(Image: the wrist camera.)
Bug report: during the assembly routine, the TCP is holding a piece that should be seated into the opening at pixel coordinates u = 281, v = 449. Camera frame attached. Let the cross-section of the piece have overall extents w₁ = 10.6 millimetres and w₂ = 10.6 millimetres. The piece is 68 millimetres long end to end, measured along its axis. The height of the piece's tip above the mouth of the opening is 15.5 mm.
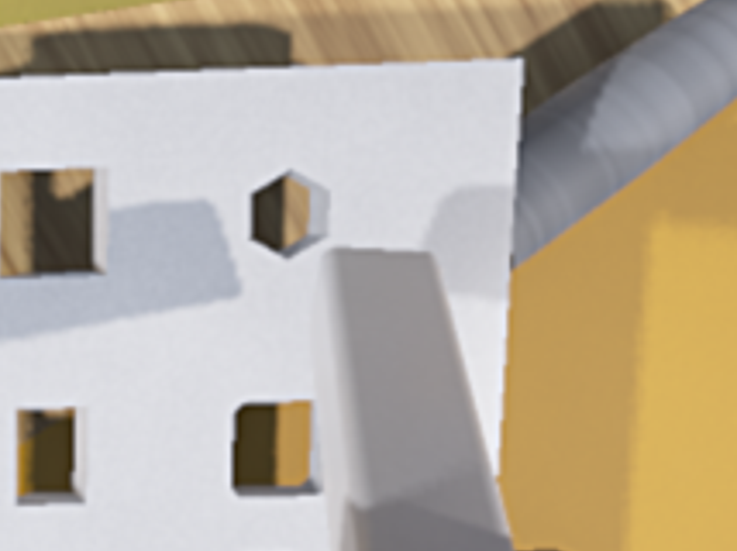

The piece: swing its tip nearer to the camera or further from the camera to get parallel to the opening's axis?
nearer
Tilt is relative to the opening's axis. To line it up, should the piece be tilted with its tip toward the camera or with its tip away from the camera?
Tilt it 10° with its tip toward the camera.
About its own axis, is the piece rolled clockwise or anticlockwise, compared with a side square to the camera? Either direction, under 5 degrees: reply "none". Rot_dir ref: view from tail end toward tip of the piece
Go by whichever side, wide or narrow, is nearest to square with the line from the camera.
clockwise
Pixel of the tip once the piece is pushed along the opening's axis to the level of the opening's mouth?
[305, 282]
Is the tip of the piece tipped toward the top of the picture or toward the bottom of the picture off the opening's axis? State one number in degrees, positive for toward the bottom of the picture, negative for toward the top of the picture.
-28
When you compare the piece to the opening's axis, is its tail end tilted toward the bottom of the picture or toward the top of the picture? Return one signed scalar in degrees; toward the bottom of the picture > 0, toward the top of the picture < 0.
28
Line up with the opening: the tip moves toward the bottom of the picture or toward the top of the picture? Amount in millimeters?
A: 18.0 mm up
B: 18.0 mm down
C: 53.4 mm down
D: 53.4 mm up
B
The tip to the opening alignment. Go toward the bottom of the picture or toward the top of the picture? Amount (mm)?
down, 18.0 mm
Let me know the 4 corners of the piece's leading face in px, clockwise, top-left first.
[321, 245], [442, 251], [421, 347], [306, 339]
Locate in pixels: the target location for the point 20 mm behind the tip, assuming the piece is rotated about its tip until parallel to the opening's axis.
[482, 320]
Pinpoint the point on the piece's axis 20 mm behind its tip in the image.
[390, 405]
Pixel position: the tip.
[372, 296]
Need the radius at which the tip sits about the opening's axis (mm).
18.6 mm
